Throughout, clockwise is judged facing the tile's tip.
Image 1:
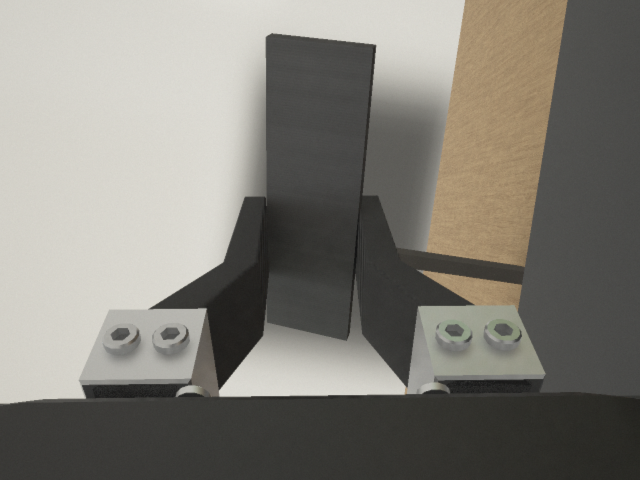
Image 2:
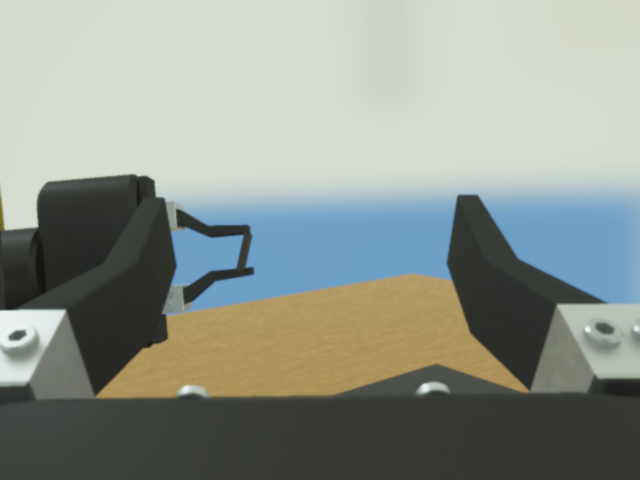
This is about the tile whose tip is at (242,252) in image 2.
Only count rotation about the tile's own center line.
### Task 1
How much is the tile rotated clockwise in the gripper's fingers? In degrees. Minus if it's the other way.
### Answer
17

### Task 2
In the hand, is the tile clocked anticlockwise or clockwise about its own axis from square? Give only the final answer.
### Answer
Clockwise
